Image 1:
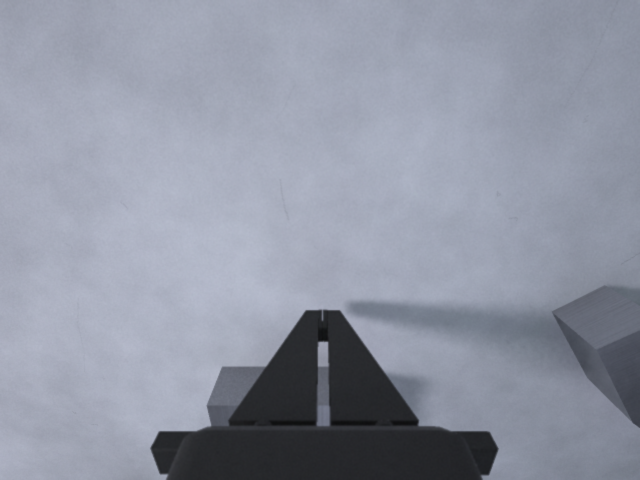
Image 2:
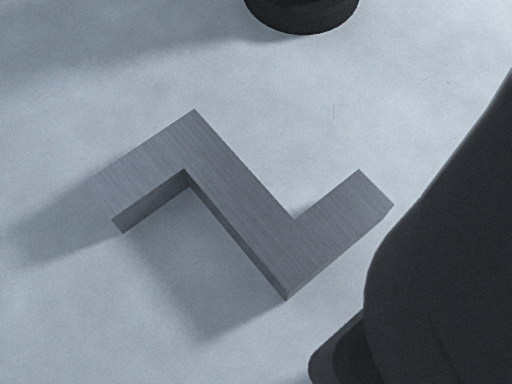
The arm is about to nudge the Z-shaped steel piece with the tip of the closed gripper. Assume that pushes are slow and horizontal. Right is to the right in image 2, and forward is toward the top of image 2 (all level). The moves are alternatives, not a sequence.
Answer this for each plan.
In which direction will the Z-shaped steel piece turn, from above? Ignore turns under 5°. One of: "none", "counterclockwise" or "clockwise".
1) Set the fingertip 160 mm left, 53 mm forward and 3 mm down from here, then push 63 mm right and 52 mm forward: clockwise
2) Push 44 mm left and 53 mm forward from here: none
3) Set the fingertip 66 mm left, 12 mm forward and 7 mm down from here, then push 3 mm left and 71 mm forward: counterclockwise
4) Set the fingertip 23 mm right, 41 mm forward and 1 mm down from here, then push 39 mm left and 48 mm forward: counterclockwise
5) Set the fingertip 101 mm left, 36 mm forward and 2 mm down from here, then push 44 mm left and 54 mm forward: clockwise
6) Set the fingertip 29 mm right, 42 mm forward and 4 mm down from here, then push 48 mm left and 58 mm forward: counterclockwise
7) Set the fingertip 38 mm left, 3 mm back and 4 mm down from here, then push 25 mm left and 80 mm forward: counterclockwise
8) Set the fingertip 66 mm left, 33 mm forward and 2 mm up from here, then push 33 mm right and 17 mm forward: counterclockwise
